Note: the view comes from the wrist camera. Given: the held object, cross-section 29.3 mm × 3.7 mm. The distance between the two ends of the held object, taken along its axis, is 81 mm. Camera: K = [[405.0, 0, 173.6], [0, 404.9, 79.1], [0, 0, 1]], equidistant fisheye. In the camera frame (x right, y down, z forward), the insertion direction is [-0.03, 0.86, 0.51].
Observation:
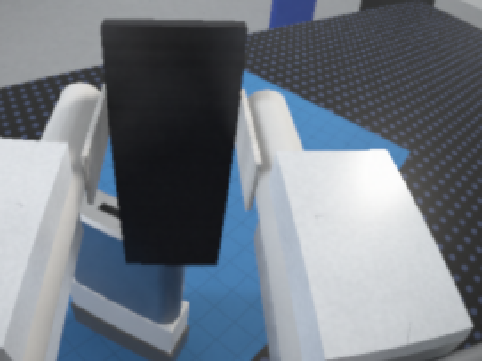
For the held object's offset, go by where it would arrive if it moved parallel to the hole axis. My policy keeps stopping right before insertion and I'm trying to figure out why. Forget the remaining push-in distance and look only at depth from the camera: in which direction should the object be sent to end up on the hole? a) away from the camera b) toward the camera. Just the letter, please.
a
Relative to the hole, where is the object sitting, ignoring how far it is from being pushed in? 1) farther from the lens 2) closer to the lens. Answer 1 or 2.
2
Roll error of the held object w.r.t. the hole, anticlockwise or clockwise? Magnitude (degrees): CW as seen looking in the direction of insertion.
anticlockwise, 26.1 deg
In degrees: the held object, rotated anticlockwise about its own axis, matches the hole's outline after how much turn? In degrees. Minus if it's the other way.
-26.1
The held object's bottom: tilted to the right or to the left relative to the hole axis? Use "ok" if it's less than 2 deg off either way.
ok
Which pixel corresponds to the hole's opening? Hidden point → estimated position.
(134,220)
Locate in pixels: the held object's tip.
(171,261)
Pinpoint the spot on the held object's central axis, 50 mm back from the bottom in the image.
(172,142)
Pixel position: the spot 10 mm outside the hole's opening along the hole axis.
(133,202)
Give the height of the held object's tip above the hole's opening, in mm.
1.8 mm
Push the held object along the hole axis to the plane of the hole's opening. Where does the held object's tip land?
(171,264)
